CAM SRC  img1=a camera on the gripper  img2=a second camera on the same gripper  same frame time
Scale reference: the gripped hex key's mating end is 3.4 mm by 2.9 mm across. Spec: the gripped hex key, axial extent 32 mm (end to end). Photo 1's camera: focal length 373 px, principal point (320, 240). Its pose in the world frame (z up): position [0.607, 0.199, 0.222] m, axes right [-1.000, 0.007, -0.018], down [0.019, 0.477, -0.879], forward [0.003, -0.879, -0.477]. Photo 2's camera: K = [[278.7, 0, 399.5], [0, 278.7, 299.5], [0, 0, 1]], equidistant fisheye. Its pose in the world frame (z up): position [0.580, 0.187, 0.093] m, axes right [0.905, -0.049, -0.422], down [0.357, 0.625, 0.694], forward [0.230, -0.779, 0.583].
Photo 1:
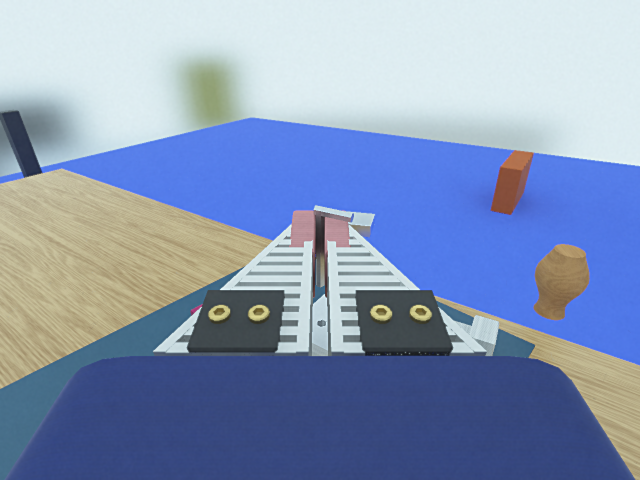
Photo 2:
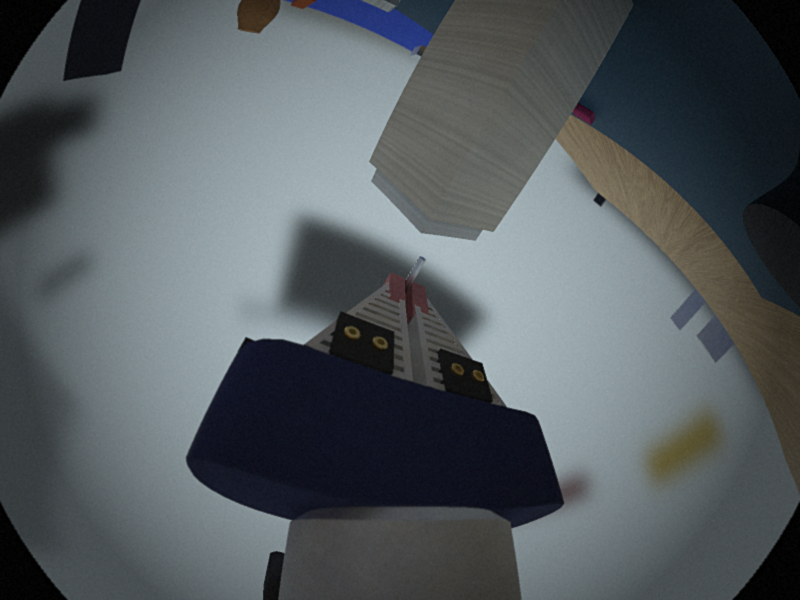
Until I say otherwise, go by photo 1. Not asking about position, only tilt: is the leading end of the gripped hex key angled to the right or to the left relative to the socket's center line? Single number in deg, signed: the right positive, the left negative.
-1
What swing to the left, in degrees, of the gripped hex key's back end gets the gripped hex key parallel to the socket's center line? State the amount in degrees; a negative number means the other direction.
+1
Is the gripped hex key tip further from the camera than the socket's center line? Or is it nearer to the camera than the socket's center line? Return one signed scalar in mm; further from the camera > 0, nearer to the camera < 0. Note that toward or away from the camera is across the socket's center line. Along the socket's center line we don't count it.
0.0
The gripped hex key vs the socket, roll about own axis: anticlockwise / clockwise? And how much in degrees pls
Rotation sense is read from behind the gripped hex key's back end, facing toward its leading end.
Can't tell exactly from this view: somewhere between 17 degrees clockwise and 23 degrees anticlockwise. I'd look again from closer, or from another side.
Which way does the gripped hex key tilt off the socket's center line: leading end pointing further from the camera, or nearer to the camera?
Further
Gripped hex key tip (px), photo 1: (320, 284)
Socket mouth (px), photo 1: (321, 323)
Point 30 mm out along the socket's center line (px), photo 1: (320, 256)
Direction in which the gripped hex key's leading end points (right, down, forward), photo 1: [0.00, 0.83, 0.56]
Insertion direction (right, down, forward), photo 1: [0.02, 0.88, 0.48]
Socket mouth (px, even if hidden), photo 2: (443, 222)
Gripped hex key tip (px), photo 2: (422, 258)
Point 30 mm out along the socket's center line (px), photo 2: (409, 279)
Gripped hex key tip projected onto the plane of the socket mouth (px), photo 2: (444, 222)
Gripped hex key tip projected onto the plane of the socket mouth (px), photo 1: (321, 323)
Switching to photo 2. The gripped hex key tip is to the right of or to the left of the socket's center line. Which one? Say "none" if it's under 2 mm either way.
none
